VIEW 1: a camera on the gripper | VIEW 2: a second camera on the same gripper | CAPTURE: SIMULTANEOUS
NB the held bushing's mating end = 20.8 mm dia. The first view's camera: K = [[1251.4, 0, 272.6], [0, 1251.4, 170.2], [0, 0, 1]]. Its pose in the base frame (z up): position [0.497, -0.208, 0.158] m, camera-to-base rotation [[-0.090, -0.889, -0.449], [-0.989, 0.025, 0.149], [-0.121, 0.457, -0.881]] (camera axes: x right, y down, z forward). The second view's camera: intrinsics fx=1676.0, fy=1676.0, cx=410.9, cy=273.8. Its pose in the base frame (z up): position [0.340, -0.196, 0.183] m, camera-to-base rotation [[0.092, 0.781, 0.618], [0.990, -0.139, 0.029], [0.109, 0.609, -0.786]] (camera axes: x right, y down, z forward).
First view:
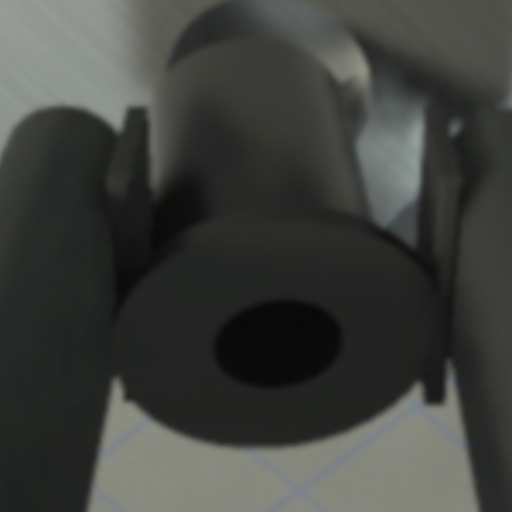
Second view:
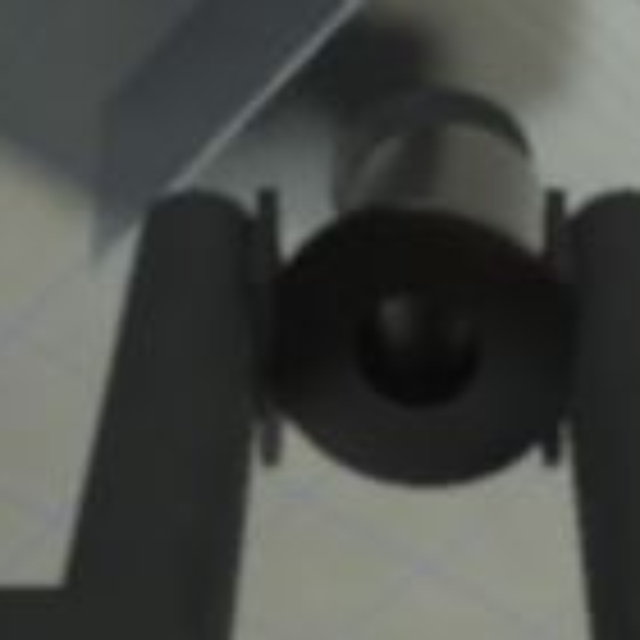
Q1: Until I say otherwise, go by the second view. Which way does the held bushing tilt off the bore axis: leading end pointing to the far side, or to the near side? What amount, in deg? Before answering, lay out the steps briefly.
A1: Leading end at [450, 216]
30 mm back along its center line: [418, 349]
If it were straight, that would be at [492, 409]
The difference has a component of 63.1 px to the near side
At about 8.32 px/mm, that's 63.1 / 8.32 = 7.6 mm
Its back end leans asin(7.6 / 30) = 15° that way, so its leading end points to the far side
=> 15 deg to the far side

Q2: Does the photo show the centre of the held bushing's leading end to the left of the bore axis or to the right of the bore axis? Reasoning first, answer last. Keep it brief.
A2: Leading end at [450, 216], bore at [430, 176]
Gap along the axis ≈ 7.6 mm
Pushed straight in, it lands at [441, 176]
Its miss has a component of 10.6 px right
Scale that way ≈ 9.25 px/mm
Offset = 10.6 / 9.25 = 1.1 mm
=> Right
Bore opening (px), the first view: [267, 92]
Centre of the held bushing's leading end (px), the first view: [246, 122]
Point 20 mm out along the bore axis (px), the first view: [240, 178]
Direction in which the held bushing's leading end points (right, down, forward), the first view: [-0.10, -0.64, 0.76]
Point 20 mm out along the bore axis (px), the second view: [454, 290]
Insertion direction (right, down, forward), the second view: [-0.11, -0.61, 0.79]
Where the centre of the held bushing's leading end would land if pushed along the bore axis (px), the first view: [256, 92]

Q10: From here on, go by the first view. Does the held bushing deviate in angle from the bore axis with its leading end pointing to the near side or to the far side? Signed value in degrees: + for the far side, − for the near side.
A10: -9
